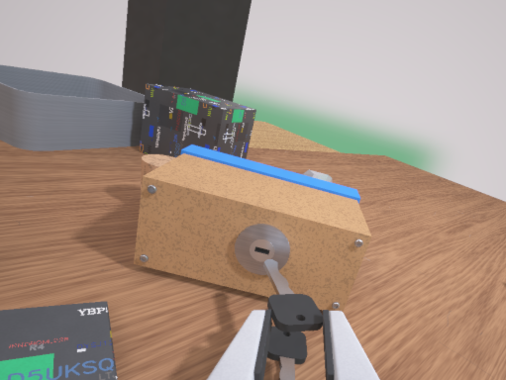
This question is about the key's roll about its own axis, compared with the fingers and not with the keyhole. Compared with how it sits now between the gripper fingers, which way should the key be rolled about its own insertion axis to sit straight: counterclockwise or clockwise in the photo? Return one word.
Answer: counterclockwise
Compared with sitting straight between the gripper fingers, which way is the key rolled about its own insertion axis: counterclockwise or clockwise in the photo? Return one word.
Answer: clockwise
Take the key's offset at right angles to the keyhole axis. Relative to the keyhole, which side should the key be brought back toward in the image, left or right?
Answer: Left
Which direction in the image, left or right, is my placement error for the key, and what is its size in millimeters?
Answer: Right, 5.1 mm
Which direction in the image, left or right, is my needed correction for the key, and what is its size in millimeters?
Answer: Left, 5.1 mm
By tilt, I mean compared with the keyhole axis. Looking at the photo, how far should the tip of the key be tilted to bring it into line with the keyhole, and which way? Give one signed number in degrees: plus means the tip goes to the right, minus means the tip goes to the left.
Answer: 21°
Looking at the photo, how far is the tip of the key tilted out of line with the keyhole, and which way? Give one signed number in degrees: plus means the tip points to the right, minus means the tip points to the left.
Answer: -21°
